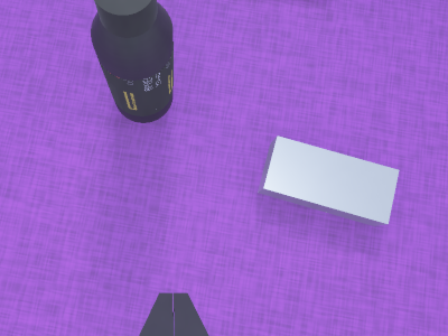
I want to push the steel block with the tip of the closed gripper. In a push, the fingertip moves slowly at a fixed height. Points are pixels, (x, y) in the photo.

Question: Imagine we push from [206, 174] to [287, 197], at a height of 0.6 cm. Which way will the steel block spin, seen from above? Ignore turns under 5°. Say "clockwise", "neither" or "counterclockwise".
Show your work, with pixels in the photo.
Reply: In the photo, it goes mostly right.
The center of mass is at [326, 181].
The push's line passes below the center of mass.
Pushing right, below the center of mass, turns it counterclockwise.
Answer: counterclockwise
